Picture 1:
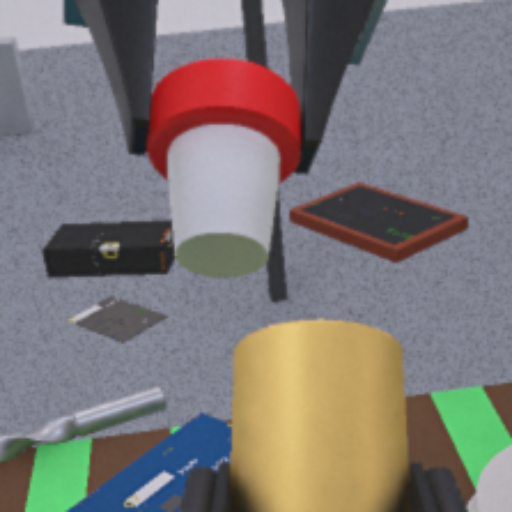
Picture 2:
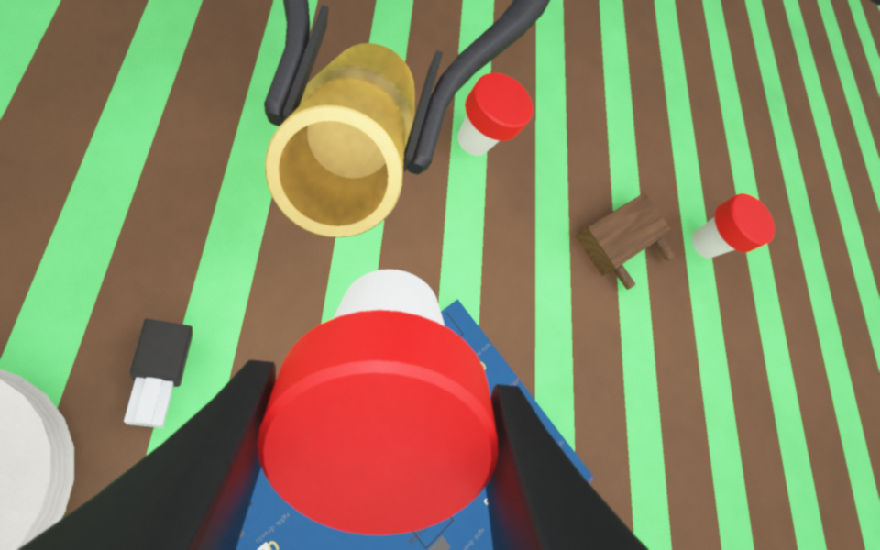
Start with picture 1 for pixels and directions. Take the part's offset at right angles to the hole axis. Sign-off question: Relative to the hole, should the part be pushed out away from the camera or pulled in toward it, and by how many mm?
In toward the camera, 13.6 mm
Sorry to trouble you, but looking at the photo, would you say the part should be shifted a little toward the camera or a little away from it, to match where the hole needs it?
toward
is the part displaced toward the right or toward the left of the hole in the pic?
toward the left
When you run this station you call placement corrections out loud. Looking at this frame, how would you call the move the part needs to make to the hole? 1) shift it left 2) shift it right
2
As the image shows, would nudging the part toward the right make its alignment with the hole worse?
No
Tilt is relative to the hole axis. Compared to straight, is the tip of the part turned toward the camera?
Yes
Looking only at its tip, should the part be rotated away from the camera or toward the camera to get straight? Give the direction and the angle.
Away from the camera, 2°
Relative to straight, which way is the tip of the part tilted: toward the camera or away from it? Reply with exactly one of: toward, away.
toward
